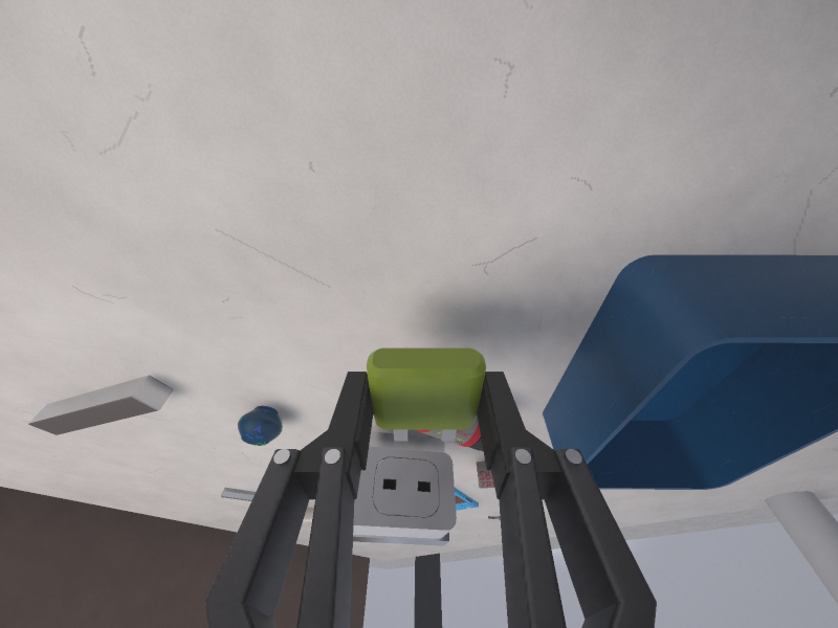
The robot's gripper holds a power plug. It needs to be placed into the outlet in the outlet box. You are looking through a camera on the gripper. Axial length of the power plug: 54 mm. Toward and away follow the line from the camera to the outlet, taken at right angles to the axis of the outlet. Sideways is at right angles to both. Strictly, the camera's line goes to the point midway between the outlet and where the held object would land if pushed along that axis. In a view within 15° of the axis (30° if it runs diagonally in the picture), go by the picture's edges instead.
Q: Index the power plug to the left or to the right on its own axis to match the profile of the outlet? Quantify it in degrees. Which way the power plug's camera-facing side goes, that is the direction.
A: 0.0°

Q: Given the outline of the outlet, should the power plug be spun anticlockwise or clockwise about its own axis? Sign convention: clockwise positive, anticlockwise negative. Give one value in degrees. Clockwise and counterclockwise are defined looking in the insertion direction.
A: 0.0

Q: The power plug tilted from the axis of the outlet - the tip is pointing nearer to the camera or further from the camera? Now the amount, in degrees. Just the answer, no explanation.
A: nearer, 1.1°

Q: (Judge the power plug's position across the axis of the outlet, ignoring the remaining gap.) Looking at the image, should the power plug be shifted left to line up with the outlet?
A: No

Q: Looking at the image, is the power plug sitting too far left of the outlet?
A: Yes

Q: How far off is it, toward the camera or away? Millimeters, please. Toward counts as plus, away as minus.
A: +2.0 mm

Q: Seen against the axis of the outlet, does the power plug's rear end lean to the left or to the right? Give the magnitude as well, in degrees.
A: left, 11.7°

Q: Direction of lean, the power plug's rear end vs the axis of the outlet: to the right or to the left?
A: left

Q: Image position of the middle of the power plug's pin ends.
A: (424, 437)

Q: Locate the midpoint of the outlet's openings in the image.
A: (407, 485)

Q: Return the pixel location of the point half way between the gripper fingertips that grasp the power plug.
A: (425, 387)

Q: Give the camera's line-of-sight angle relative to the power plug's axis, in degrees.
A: 30.1°

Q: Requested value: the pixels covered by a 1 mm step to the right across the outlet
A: 1.6

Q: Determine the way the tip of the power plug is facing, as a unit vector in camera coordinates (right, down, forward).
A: [0.00, 0.79, 0.61]

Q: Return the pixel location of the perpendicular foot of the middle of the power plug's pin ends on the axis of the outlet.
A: (429, 435)

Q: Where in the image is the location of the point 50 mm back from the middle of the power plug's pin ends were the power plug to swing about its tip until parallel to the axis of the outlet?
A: (450, 377)

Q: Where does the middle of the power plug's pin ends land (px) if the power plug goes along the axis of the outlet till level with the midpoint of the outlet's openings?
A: (403, 487)

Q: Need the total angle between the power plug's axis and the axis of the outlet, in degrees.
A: 11.7°
